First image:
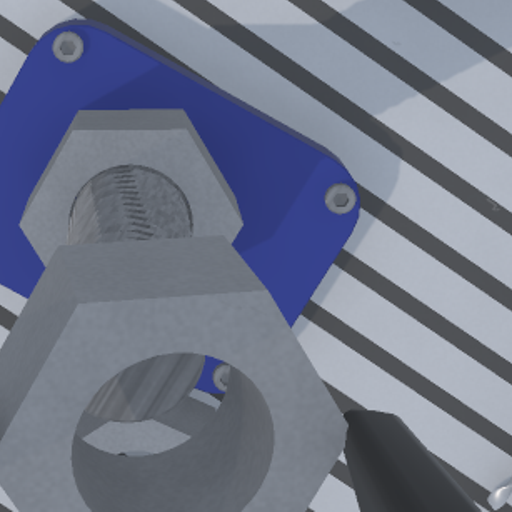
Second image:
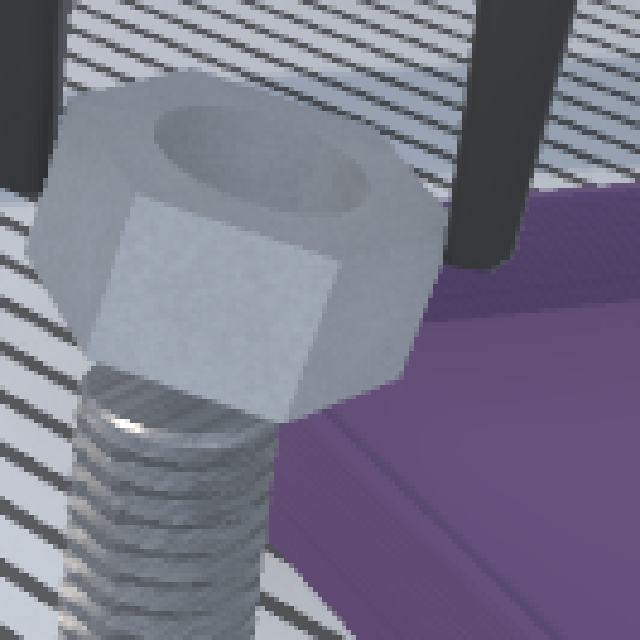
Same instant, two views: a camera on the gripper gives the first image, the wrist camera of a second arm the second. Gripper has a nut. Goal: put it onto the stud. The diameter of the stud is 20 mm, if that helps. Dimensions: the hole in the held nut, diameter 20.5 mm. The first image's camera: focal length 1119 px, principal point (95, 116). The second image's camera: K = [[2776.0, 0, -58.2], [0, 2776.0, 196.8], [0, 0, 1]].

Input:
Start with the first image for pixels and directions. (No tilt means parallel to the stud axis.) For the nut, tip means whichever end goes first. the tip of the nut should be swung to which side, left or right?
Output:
right
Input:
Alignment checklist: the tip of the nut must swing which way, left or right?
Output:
right
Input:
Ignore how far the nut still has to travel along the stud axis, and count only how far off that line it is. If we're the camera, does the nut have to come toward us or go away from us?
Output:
away from us
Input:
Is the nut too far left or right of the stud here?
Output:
right
